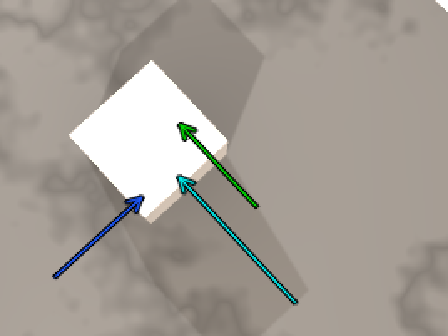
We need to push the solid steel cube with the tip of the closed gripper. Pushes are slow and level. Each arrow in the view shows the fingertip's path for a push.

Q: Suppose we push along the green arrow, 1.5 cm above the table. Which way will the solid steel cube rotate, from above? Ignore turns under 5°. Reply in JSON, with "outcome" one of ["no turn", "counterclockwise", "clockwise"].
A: {"outcome": "counterclockwise"}
